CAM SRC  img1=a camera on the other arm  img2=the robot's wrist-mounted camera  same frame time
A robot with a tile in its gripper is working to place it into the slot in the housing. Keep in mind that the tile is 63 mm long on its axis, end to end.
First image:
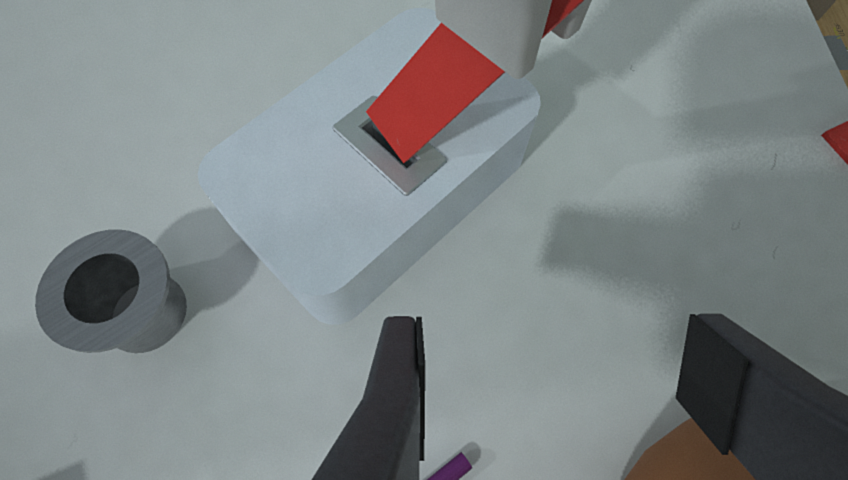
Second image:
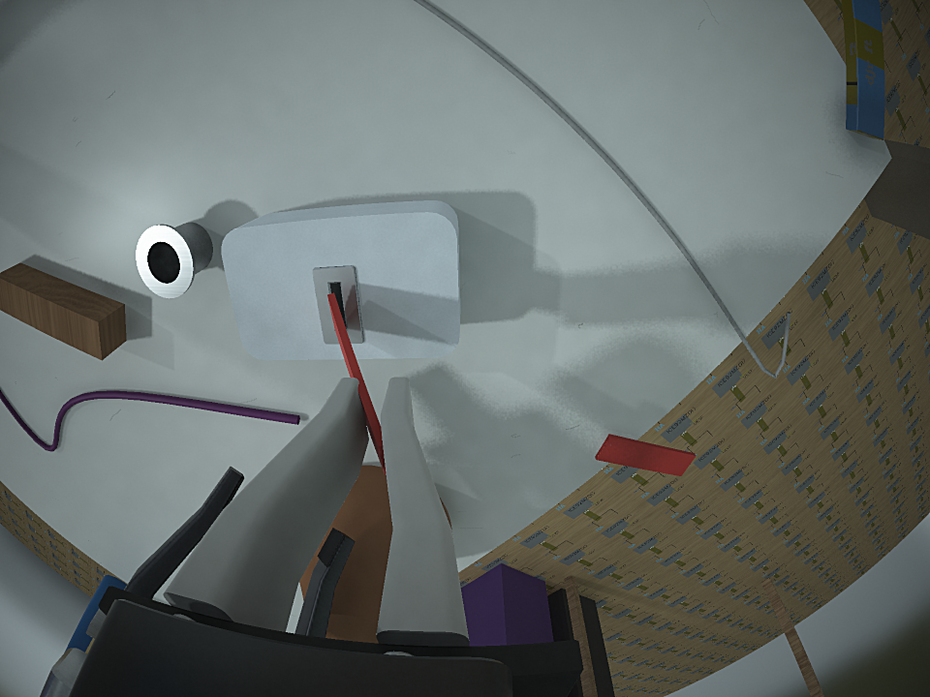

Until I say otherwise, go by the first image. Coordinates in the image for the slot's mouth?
(389, 142)
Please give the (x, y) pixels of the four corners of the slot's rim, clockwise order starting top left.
(361, 126), (371, 118), (417, 158), (406, 167)
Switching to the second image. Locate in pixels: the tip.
(334, 311)
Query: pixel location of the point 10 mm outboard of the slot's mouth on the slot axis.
(330, 318)
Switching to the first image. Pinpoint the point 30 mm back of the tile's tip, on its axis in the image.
(451, 69)
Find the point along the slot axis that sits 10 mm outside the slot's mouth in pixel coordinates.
(387, 120)
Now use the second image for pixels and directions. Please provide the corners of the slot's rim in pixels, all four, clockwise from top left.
(329, 283), (339, 283), (346, 329), (336, 330)
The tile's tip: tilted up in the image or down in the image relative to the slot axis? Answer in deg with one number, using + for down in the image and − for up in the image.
-20
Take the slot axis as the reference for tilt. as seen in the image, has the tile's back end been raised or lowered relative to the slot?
it's been lowered.
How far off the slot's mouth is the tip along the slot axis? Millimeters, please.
3.5 mm
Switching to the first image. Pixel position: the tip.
(387, 136)
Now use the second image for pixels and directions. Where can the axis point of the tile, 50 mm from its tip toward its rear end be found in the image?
(372, 422)
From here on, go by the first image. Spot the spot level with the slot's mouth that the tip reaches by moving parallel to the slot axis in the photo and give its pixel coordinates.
(388, 143)
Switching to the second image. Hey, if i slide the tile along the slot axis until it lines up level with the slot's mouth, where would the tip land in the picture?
(336, 307)
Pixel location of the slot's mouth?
(337, 307)
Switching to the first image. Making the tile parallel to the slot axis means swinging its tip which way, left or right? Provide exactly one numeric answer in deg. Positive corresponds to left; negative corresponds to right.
-32
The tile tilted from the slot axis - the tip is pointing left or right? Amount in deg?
left, 32 degrees
